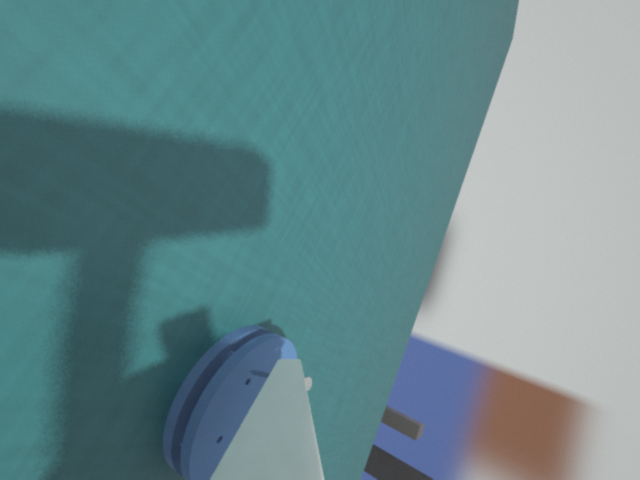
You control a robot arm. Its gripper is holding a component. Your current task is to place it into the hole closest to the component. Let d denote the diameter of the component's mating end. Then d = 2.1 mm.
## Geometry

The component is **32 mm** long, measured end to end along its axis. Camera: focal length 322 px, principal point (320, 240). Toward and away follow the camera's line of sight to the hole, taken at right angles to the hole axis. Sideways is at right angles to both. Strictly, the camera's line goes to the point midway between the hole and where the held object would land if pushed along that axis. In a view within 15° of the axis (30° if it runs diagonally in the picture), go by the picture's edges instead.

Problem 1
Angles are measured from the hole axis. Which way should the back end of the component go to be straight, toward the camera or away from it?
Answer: Away from the camera, by 18.2°.
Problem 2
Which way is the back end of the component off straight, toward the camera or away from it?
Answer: Toward the camera, by 18.2°.
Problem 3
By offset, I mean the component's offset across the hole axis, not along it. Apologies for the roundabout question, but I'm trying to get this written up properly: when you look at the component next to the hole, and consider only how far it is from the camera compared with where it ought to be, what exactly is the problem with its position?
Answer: It's too close to the camera
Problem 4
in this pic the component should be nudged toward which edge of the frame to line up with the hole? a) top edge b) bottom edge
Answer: b
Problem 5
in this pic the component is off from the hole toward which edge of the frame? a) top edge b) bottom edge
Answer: a
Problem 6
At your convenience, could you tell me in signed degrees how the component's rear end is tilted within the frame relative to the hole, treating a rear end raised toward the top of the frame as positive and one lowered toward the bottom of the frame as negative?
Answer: +10.8°
